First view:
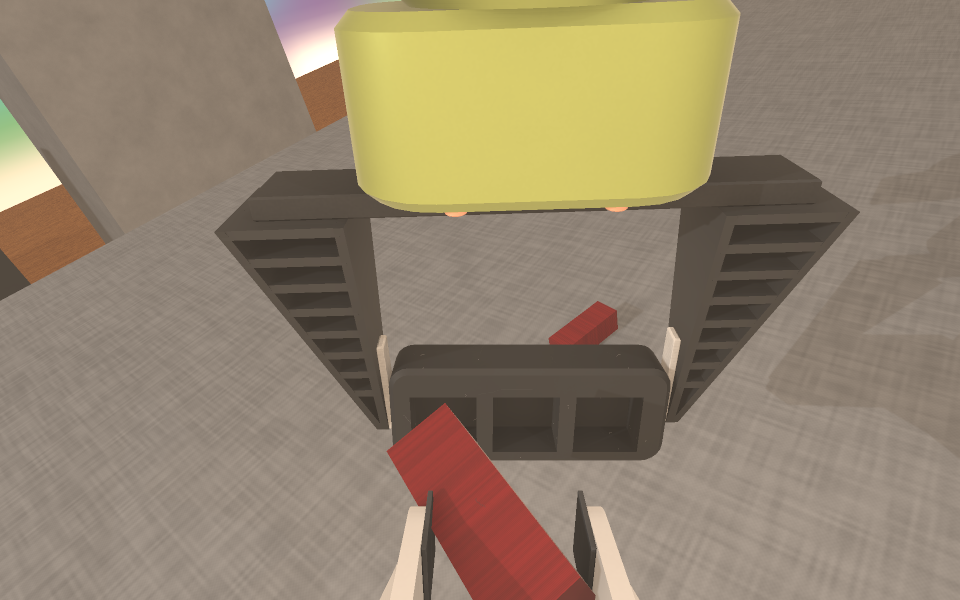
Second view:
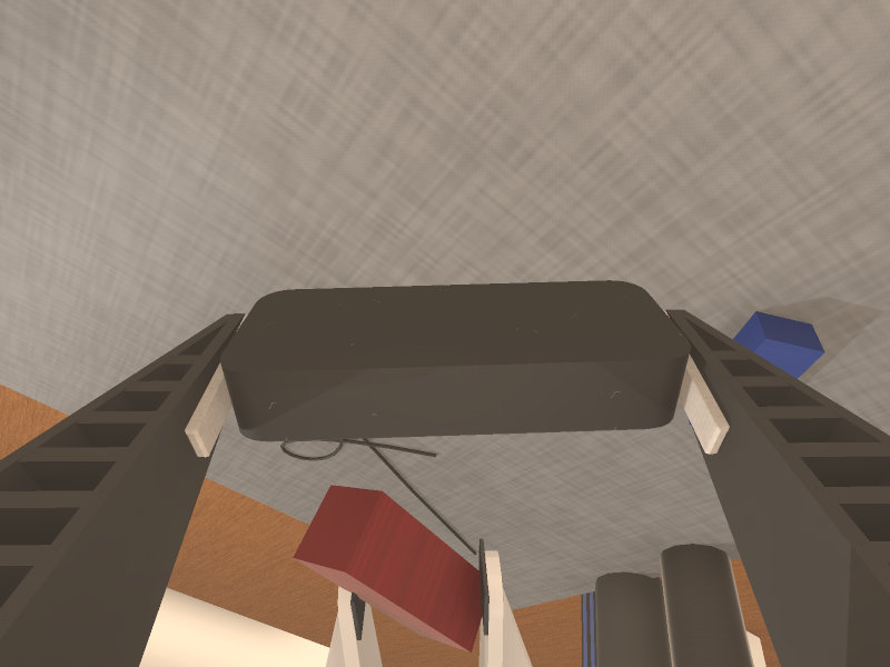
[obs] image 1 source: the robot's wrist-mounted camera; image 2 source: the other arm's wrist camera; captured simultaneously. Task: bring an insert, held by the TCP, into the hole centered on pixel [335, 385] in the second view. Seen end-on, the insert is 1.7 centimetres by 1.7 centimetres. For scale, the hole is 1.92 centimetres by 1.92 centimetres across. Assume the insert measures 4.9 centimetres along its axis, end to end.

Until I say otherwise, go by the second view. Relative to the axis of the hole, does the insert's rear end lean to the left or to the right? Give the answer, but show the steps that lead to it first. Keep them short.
Tip at (337, 524)
30 mm back along its center line: (416, 580)
If it were straight, that would be at (353, 610)
The difference has a component of 67.2 px to the right
At about 4.25 px/mm, that's 67.2 / 4.25 = 15.8 mm
Its rear end leans asin(15.8 / 30) = 32° that way, so its tip points to the left
Answer: Right

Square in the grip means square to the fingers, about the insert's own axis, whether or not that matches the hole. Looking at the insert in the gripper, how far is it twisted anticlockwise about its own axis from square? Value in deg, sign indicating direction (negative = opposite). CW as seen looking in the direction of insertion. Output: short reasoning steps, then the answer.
Across its tip, its midline runs from (317, 564) to (355, 487)
Square in the fingers, that would run from (331, 563) to (342, 490)
So it's rolled about 26° anticlockwise
Answer: 26

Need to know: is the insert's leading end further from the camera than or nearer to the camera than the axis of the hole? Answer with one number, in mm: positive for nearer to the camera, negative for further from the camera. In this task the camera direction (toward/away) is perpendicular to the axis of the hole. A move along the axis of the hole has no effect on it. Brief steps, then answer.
The second view: tip at (337, 524), hole at (335, 385)
The first view: tip at (432, 444), hole at (443, 425)
Let g be the gap along the axis, d the offset away from the second view's camera, and s the offset to the right in the second view
s ≈ -4.4 mm
In the second view it looks 28.9 mm out along the axis: 0.83 g - 0.56 d - 0.01 s = 28.9
In the first view it looks 4.6 mm out along the axis: 0.58 g + 0.8 d + 0.13 s = 4.6
Solving: g = 26.3 mm, d = -12.6 mm
Answer: 12.6

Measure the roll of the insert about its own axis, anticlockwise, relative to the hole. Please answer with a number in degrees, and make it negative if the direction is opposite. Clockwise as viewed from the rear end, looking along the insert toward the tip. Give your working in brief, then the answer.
Across its tip, its midline runs from (317, 564) to (355, 487)
Matched to the hole, that would run from (333, 563) to (341, 490)
So it's rolled about 29° anticlockwise
Answer: 29

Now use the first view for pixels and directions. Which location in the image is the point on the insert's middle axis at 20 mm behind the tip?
(474, 505)

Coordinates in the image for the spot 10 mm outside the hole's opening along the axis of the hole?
(441, 447)

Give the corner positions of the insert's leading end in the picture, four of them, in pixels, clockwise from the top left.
(386, 451), (445, 402), (473, 438), (420, 483)

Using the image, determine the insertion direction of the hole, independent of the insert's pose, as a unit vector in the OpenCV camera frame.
[0.00, -0.38, 0.93]

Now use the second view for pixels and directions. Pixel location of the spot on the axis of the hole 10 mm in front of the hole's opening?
(341, 423)

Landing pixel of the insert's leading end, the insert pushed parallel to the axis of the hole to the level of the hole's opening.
(319, 427)

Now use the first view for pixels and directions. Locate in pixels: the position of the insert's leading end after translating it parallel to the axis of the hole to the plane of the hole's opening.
(439, 385)
